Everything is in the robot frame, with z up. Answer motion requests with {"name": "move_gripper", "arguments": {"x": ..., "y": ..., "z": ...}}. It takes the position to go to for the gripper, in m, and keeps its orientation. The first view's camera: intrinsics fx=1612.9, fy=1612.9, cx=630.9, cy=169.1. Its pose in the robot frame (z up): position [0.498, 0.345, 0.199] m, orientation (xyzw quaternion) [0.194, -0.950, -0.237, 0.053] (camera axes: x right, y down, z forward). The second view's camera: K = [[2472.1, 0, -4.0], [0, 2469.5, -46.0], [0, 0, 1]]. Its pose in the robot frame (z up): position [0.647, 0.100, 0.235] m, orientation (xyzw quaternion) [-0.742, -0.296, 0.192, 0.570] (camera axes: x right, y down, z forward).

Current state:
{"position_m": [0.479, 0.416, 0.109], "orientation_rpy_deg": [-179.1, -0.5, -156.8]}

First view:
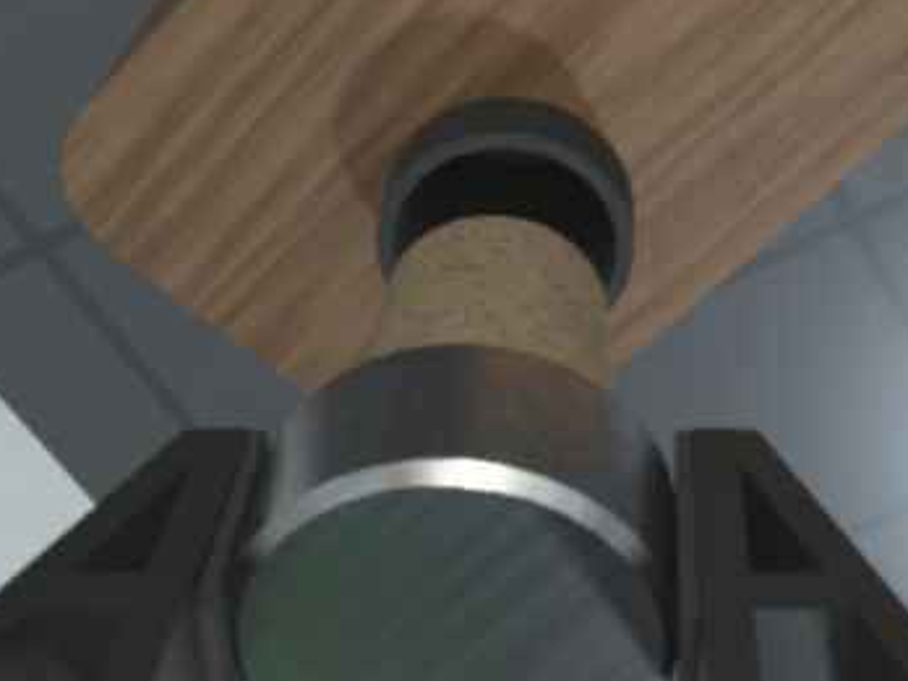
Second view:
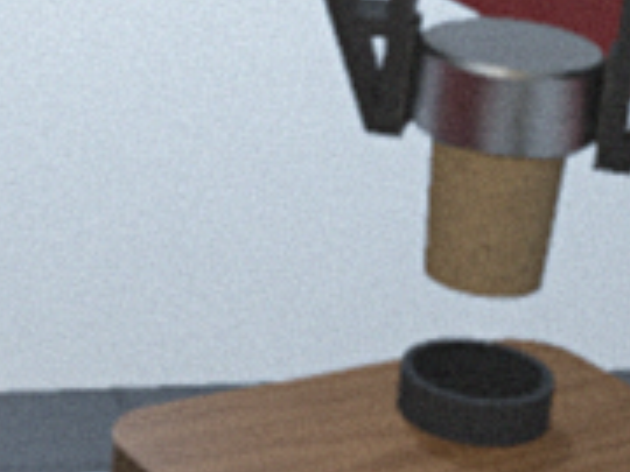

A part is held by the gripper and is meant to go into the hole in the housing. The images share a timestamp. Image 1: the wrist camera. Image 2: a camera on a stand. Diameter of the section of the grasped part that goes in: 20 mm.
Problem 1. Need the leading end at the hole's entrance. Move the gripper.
{"name": "move_gripper", "arguments": {"x": 0.478, "y": 0.420, "z": 0.091}}

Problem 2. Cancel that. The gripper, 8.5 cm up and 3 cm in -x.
{"name": "move_gripper", "arguments": {"x": 0.449, "y": 0.416, "z": 0.194}}

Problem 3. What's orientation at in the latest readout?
[-179.1, -0.5, -156.8]
